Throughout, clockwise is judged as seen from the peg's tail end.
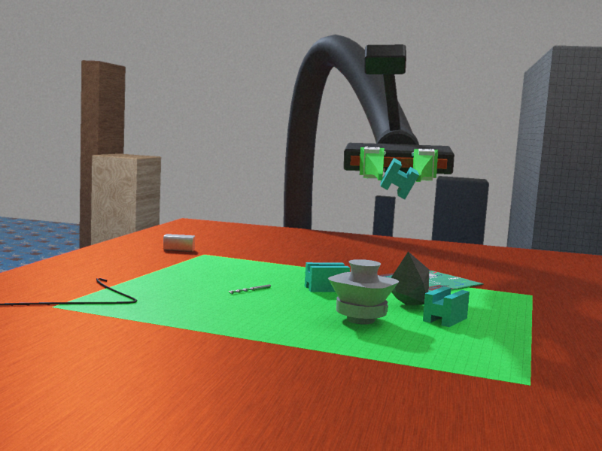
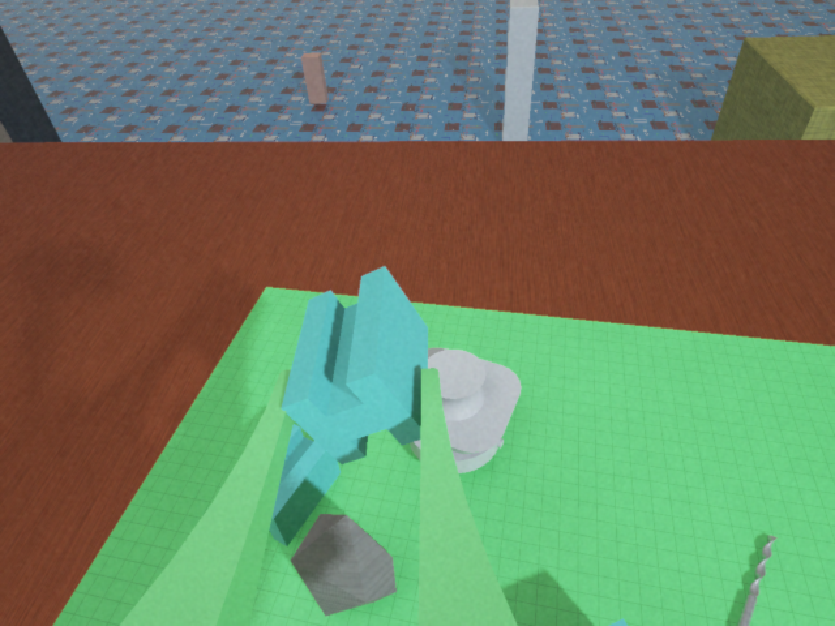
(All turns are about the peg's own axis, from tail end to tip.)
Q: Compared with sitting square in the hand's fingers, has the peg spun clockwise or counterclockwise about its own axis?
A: counterclockwise
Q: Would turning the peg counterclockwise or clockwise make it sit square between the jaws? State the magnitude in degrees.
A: 27° clockwise
